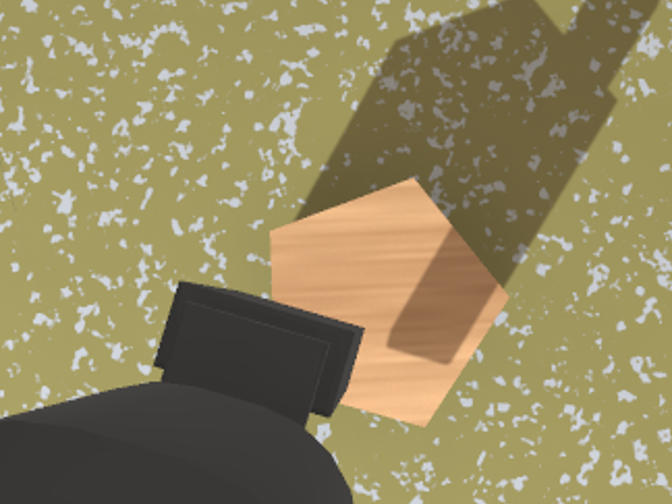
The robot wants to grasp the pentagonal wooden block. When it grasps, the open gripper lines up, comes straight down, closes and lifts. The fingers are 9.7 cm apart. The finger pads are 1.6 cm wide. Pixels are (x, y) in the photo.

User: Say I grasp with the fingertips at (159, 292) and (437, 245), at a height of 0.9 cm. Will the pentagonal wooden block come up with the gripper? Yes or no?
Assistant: No
